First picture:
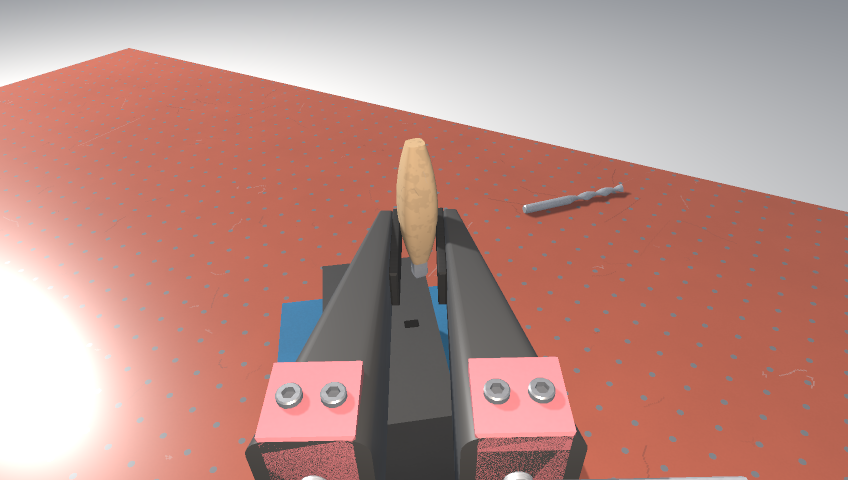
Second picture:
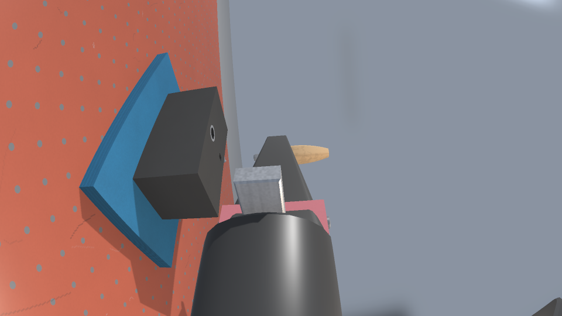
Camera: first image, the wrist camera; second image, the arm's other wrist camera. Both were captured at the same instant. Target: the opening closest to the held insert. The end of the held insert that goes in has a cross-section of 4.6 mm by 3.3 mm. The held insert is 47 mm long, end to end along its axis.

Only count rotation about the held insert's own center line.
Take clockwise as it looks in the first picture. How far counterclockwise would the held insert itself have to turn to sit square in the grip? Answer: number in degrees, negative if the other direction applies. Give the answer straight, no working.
-21
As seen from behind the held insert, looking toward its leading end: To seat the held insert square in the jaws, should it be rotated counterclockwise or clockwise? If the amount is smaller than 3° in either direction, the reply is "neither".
Clockwise
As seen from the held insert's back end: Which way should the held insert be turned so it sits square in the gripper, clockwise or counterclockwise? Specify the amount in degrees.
Clockwise, 21°
